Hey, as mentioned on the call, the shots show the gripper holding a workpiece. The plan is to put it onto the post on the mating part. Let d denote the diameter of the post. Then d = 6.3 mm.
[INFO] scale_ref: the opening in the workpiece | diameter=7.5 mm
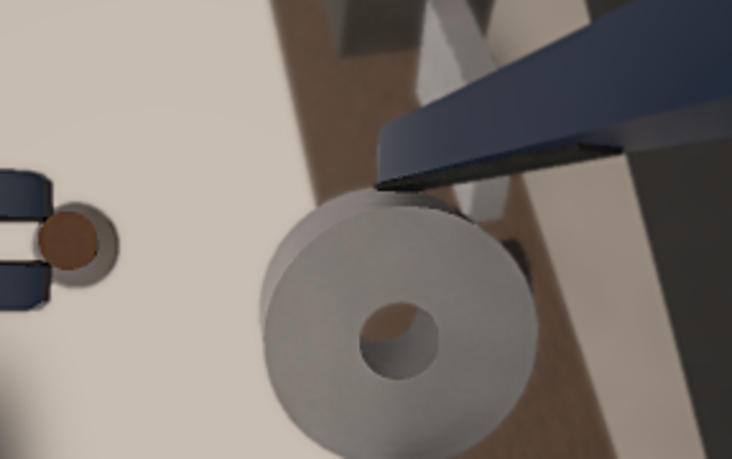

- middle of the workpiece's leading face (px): (380, 307)
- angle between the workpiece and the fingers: 26°
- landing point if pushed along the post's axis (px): (372, 306)
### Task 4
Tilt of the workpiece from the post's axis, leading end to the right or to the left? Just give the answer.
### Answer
right
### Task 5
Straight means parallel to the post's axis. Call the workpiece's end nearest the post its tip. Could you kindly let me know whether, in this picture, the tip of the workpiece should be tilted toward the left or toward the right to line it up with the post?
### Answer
The tip should be tilted toward the left.
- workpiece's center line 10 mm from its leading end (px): (394, 332)
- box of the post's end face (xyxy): [38, 211, 97, 270]
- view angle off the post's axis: 2°
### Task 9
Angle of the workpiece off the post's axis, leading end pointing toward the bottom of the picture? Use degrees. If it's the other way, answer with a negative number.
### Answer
-11
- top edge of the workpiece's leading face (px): (385, 186)
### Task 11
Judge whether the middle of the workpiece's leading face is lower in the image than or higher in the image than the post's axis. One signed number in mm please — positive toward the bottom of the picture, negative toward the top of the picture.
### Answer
7.0
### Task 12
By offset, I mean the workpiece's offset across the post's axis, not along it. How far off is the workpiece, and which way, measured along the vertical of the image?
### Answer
7.0 mm toward the bottom
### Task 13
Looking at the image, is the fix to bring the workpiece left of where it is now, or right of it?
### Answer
The fix is to bring it left.
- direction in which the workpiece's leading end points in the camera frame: [0.05, -0.26, 0.96]
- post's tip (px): (67, 240)
